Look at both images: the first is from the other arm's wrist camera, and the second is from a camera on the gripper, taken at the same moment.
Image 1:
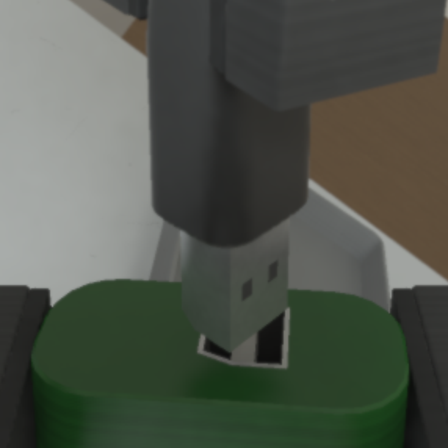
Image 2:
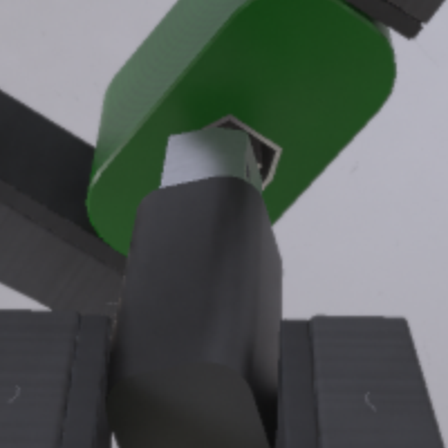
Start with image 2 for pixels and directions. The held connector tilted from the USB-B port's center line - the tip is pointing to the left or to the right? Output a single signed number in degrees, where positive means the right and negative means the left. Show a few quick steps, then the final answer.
Tip at [217, 163]
30 mm back along its center line: [194, 387]
If it were straight, that would be at [213, 400]
The difference has a component of 19.5 px to the left
At about 13.56 px/mm, that's 19.5 / 13.56 = 1.4 mm
Its rear end leans asin(1.4 / 30) = 3° that way, so its tip points to the right
Answer: 3
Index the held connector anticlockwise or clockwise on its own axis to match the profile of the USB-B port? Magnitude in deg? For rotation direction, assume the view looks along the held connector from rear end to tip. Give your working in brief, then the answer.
Across its tip, its midline runs from [181, 170] to [254, 155]
Matched to the USB-B port, that would run from [194, 188] to [241, 136]
So it's rolled about 37° clockwise
Answer: Anticlockwise, 37 degrees
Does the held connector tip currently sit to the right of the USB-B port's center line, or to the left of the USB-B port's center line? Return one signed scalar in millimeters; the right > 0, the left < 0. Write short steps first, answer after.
Tip at [217, 163], USB-B port at [229, 161]
Gap along the axis ≈ 3.9 mm
Pushed straight in, it lands at [218, 140]
Its miss has a component of 11.6 px to the left
Scale that way ≈ 10.19 px/mm
Offset = 11.6 / 10.19 = 1.1 mm
Answer: -1.1
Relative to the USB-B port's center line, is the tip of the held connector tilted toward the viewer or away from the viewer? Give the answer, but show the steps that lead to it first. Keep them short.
If it were straight, the held connector would be seen about 34° from end-on
It's seen about 32° from end-on
Its rear end leans 34 - 32 = 2° toward the viewer, so its tip points away from the viewer
Answer: Away
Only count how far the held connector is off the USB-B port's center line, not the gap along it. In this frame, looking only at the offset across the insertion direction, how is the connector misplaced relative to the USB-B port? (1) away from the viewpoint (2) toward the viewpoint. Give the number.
2
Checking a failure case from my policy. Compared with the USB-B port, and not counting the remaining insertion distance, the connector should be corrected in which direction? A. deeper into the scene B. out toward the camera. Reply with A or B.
A
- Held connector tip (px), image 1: [230, 314]
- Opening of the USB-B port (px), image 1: [244, 334]
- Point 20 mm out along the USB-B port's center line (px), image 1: [247, 147]
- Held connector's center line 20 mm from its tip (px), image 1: [230, 124]
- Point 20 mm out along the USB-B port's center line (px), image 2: [229, 299]
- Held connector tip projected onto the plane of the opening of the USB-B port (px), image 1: [229, 349]
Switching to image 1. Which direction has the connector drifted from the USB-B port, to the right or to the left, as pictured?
It has drifted to the left.
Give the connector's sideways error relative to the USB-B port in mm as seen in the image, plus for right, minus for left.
-1.4 mm
